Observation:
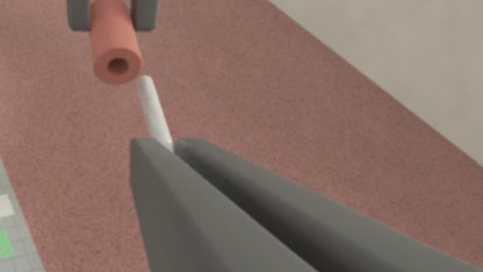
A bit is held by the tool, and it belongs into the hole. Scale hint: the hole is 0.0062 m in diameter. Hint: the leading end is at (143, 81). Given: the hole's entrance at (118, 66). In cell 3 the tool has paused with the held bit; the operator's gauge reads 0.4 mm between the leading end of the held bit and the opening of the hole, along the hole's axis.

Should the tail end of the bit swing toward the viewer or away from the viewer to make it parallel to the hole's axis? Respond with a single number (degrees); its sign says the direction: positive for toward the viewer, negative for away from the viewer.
-3

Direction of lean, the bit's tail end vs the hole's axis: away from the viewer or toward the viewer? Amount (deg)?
3 deg toward

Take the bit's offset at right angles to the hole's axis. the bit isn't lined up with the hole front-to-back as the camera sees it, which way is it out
back, away from the camera

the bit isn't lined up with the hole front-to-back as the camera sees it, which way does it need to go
forward, toward the camera
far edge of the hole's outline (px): (120, 75)
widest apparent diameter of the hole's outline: 22 px
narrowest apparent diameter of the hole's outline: 17 px
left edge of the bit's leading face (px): (137, 82)
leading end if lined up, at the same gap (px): (118, 67)
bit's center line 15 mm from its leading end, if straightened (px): (153, 118)
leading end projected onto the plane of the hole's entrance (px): (143, 80)
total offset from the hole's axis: 9.1 mm
